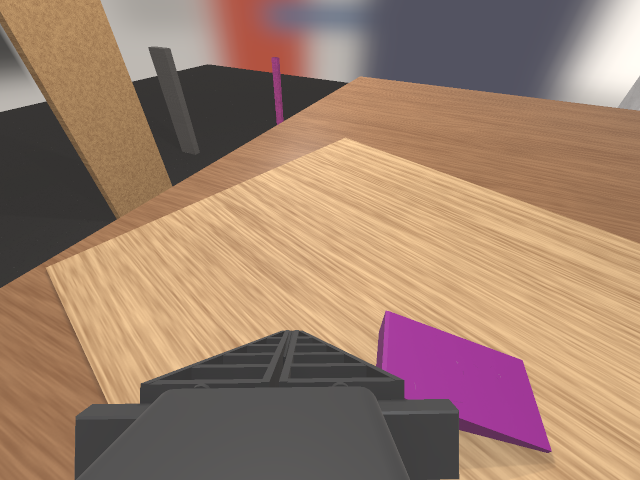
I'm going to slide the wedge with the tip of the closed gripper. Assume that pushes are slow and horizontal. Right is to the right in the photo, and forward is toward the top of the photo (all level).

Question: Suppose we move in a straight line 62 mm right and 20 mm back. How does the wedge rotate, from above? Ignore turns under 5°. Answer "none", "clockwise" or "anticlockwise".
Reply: anticlockwise

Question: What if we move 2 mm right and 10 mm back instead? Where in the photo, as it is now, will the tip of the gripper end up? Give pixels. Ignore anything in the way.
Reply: (294, 362)

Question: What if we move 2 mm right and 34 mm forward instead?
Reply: (299, 289)

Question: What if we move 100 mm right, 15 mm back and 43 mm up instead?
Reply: (556, 326)

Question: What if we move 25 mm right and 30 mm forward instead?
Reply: (338, 294)
